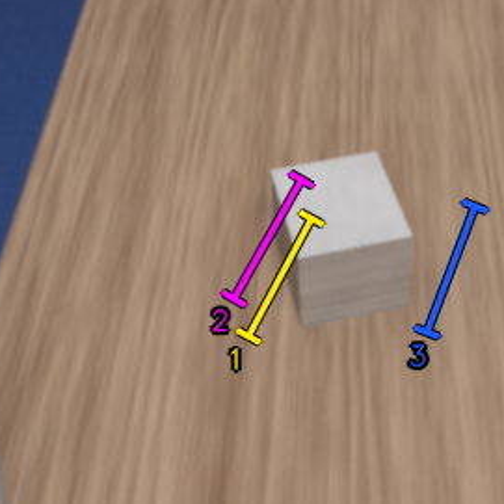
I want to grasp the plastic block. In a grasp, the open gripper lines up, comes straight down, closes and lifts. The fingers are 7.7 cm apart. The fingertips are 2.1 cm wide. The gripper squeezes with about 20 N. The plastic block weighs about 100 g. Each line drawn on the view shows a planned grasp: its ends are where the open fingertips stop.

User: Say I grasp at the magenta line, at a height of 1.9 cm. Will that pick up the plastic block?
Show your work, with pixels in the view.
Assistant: Open fingertips: (233, 298) and (301, 179)
Way in: clear.
The fingers overlap it by 2.5 cm from their tips.
They meet a corner or a slope.
That's too steep for friction to hold.
Answer: No.
